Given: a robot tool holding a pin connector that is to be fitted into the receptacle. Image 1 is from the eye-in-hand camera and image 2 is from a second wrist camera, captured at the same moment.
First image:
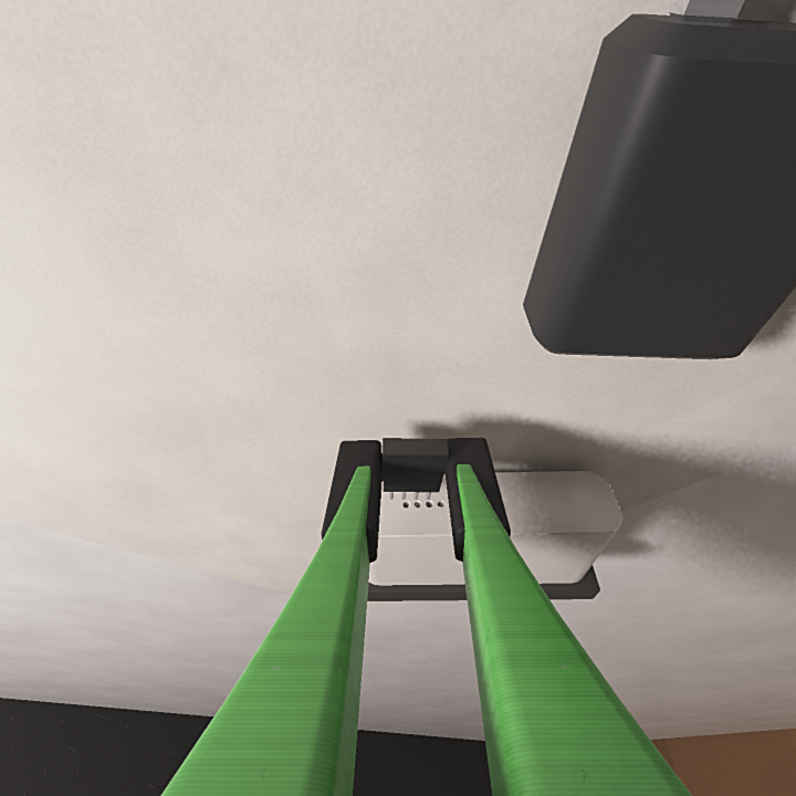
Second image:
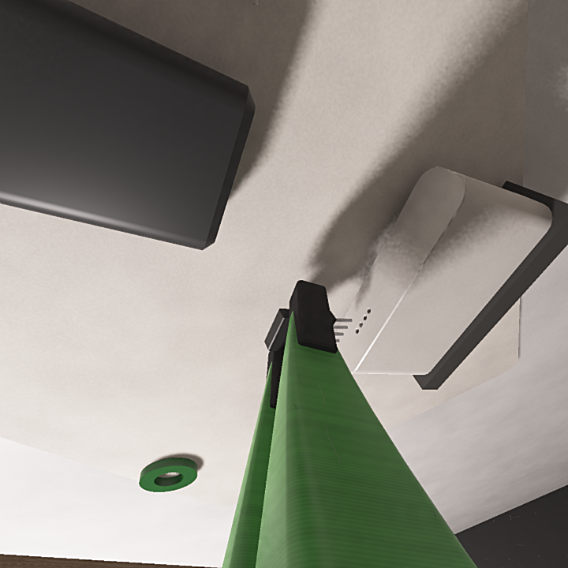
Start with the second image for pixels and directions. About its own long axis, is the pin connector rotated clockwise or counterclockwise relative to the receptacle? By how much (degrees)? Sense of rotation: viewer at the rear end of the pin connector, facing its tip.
0 degrees
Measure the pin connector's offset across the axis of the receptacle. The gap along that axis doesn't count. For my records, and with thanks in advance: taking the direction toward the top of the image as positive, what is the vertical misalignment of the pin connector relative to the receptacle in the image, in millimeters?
-4 mm
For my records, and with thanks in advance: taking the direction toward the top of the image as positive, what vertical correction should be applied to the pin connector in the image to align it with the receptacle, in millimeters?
+4 mm
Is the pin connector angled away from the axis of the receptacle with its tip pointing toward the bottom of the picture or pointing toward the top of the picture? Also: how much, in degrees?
Up, 3 degrees
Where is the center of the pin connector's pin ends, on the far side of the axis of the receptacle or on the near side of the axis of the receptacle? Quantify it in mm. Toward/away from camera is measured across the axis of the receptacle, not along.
Far side, 1 mm
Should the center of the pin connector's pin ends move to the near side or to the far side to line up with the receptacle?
Near side
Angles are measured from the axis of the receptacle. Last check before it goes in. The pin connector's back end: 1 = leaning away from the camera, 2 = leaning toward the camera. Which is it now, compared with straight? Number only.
2
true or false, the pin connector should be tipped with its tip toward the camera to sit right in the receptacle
true
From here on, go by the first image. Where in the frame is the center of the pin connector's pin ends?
(409, 497)
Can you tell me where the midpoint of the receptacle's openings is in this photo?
(423, 504)
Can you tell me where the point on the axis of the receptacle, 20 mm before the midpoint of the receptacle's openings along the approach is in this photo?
(423, 466)
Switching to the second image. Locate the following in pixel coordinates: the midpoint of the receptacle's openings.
(362, 321)
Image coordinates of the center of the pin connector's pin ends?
(344, 330)
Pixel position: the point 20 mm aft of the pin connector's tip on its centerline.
(300, 330)
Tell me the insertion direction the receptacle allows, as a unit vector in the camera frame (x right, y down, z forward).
[0.93, 0.12, 0.35]
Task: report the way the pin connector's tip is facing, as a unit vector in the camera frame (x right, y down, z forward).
[0.86, 0.09, 0.50]
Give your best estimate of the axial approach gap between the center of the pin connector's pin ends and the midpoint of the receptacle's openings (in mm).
7 mm
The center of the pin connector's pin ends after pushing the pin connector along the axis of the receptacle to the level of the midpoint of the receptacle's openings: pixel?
(360, 332)
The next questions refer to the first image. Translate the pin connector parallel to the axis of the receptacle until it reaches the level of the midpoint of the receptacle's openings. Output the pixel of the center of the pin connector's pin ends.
(409, 509)
